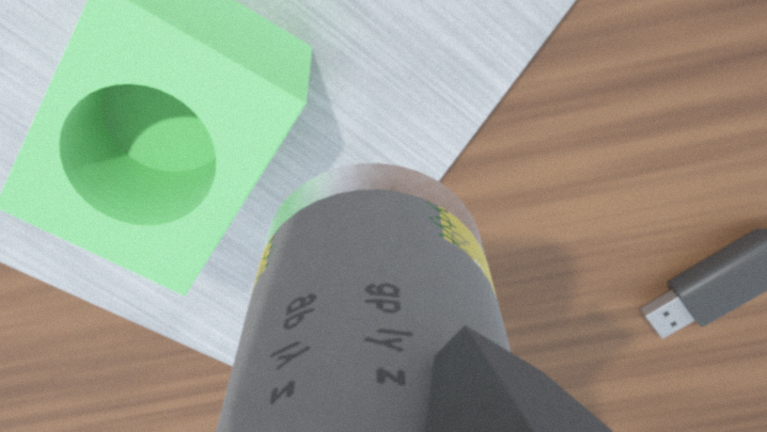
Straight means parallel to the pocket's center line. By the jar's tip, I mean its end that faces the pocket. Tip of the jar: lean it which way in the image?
Left

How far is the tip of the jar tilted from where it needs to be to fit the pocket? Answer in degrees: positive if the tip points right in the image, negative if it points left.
+2°

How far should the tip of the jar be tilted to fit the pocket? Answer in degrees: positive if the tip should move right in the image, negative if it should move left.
-2°

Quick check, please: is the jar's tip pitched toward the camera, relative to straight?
Yes

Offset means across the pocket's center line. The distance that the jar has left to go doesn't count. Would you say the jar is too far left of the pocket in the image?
No

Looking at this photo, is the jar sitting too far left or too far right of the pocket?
It's sitting too far right.

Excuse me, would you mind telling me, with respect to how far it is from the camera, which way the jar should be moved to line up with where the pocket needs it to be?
Farther from the camera

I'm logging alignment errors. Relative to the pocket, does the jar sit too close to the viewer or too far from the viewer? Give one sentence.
It sits too close to the viewer.
